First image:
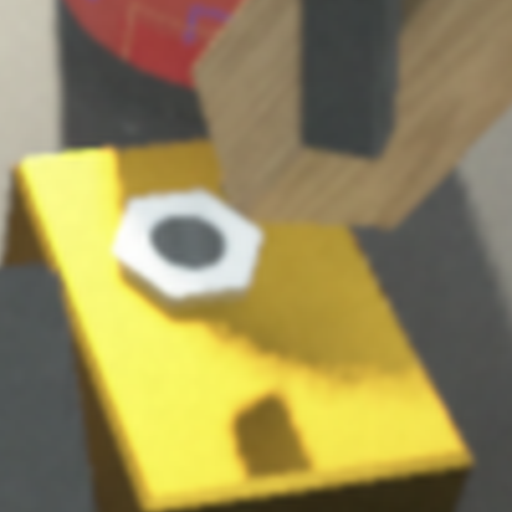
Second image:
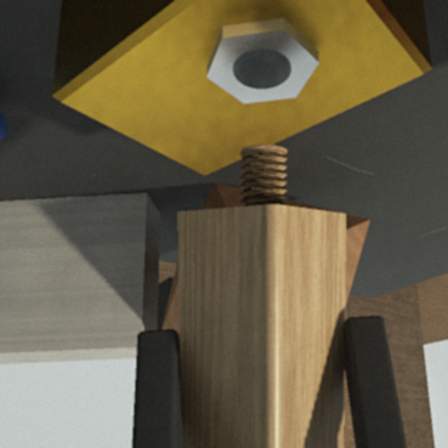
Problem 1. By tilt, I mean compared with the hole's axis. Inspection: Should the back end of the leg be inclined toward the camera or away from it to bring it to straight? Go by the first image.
The back end should be inclined 6° away from the camera.

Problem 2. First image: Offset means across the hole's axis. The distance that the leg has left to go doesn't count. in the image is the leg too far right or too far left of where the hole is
too far right

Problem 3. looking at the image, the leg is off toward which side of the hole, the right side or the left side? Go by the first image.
the right side

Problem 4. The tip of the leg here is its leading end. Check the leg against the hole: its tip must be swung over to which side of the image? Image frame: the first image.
Right

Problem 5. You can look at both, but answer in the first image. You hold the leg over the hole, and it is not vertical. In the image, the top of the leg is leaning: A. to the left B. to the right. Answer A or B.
B

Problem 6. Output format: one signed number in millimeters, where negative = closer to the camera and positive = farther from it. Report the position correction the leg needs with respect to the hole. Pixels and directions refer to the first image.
1
